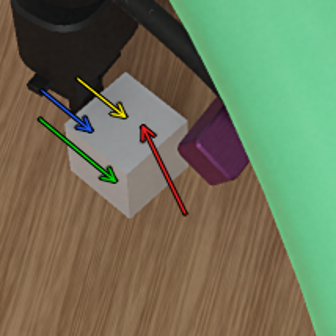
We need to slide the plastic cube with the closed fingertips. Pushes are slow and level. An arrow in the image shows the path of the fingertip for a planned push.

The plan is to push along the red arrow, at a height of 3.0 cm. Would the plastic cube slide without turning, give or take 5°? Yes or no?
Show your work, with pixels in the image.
The push goes from [185, 213] to [142, 126].
In the image, it goes mostly up.
The center of mass is at [127, 145].
The push's line passes right of the center of mass.
Pushing up, right of the center of mass, turns it counterclockwise.
Answer: No
